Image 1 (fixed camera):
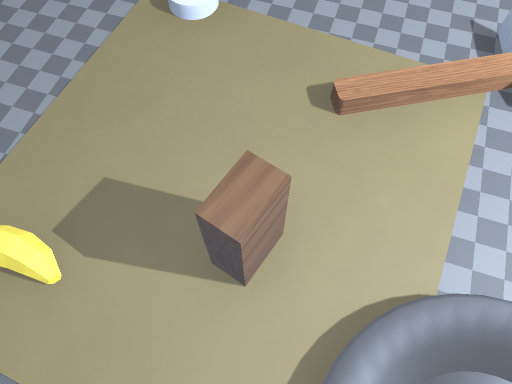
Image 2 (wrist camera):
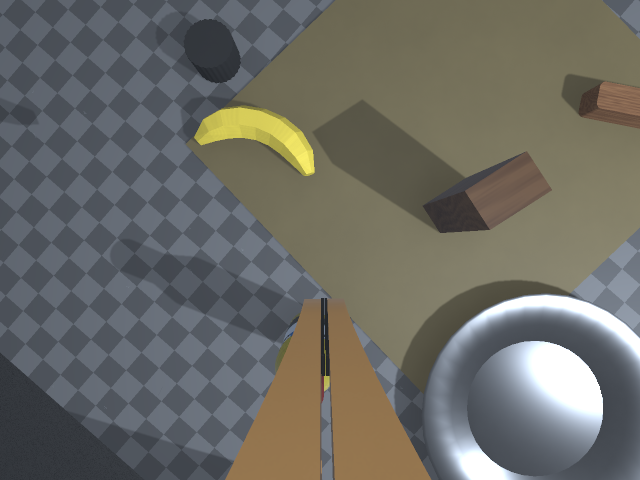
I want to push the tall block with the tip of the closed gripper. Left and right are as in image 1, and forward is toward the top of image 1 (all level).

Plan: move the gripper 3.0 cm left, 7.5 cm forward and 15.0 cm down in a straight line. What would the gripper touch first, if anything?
Nothing
